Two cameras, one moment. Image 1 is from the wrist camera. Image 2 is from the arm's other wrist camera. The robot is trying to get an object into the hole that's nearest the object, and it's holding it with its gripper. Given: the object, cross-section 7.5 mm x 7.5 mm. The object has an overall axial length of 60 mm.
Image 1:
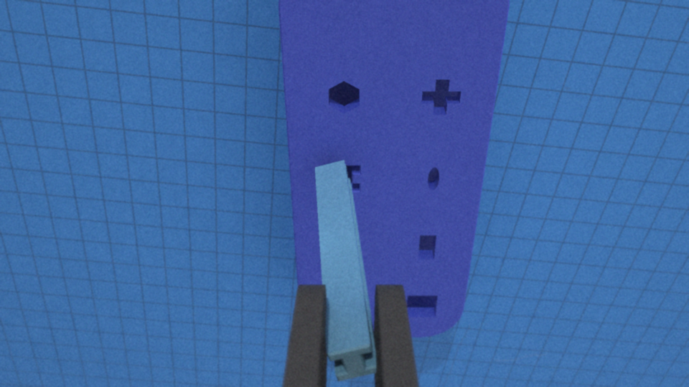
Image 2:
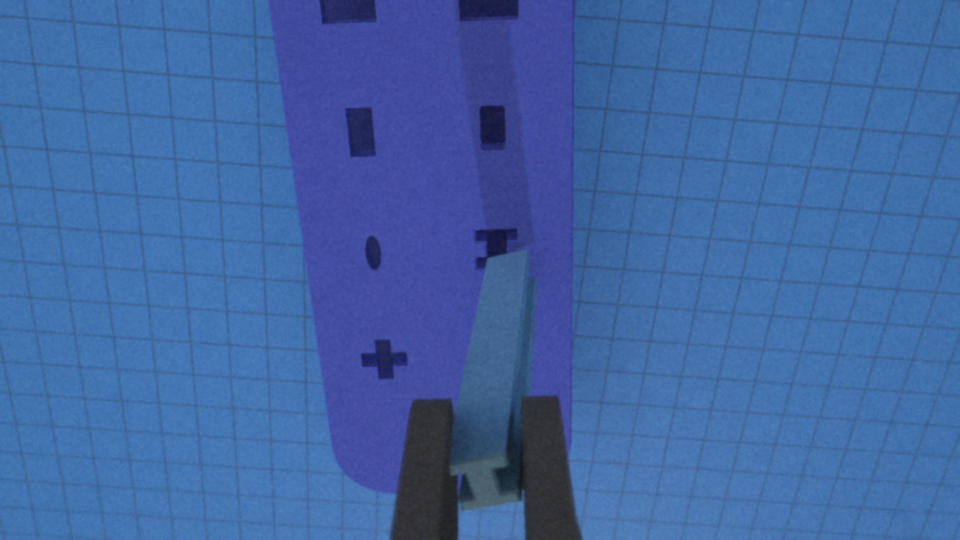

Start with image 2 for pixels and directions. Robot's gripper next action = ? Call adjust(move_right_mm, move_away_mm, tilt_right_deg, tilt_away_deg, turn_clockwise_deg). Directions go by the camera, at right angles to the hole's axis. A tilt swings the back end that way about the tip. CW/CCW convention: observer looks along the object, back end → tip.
adjust(-2.8, -3.2, 5, 0, 14)
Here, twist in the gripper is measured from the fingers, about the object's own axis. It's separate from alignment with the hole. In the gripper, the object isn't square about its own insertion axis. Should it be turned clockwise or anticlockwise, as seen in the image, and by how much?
clockwise, 14°
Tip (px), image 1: (333, 175)
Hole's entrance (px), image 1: (344, 179)
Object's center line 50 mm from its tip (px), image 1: (349, 321)
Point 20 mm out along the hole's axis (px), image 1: (343, 225)
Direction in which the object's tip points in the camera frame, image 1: [-0.08, -0.56, 0.82]
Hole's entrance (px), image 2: (496, 249)
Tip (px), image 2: (512, 271)
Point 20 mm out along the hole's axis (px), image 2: (497, 298)
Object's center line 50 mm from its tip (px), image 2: (490, 434)
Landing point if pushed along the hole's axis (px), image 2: (512, 264)
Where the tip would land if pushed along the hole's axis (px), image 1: (333, 168)
